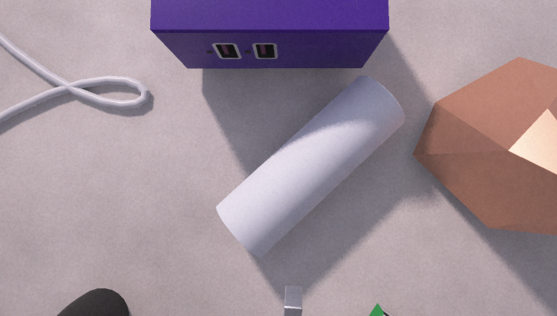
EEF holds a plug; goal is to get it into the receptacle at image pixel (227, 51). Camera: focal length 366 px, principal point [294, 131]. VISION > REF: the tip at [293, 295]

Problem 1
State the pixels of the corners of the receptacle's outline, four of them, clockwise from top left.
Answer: [214, 44], [233, 44], [238, 57], [222, 58]
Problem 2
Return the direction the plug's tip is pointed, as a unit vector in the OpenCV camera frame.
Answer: [0.07, -1.00, -0.02]
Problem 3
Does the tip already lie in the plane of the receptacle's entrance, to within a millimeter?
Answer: No
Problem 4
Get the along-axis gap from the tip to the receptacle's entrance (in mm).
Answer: 68.0 mm
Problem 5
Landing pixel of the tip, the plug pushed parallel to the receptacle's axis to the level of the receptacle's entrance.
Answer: [291, 39]
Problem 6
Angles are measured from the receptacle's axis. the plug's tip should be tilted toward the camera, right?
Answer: no
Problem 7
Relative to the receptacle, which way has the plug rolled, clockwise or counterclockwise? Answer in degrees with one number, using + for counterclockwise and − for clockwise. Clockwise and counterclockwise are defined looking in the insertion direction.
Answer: 2
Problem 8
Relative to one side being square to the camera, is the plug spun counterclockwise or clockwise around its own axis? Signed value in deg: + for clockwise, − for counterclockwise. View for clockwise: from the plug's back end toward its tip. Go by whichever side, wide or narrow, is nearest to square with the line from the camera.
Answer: 1
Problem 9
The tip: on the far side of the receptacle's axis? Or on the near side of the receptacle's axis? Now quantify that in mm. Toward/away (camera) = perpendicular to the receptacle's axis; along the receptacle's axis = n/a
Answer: Near side, 11.8 mm
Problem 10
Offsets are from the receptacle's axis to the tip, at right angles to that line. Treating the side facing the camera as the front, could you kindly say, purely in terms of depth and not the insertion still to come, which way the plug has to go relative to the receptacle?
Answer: Toward the back
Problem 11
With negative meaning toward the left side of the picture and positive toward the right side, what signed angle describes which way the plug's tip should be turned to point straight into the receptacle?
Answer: -4°
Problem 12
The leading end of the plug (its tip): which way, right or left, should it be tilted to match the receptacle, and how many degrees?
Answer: Left, 4°
